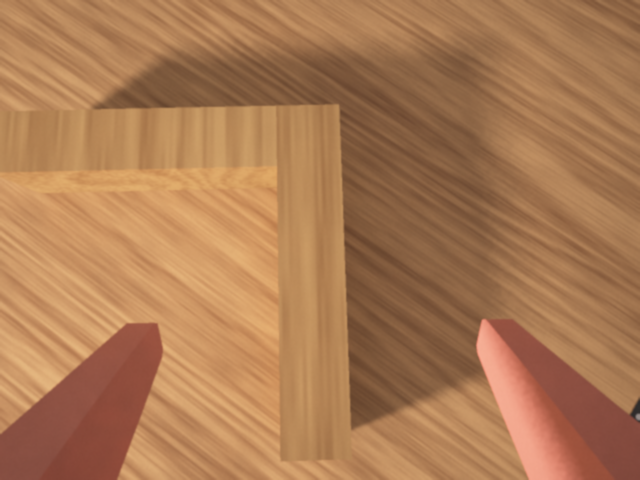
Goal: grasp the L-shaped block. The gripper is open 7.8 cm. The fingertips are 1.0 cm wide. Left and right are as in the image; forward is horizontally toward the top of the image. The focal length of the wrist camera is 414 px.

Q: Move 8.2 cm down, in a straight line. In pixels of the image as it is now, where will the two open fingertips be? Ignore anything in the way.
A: (229, 321) and (406, 319)

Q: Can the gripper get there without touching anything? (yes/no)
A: yes
